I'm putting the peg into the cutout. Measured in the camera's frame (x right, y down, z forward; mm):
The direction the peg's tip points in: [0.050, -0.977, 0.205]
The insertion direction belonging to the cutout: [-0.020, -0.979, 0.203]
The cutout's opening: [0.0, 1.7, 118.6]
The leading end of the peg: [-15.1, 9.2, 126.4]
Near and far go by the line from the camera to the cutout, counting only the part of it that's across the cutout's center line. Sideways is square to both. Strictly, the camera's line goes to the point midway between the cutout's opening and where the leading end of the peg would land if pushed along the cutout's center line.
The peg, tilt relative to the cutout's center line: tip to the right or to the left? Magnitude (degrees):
Right, 4.0°

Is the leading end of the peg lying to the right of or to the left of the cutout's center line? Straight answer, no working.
Left

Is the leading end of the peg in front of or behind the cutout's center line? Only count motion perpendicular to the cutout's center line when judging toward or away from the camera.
Behind
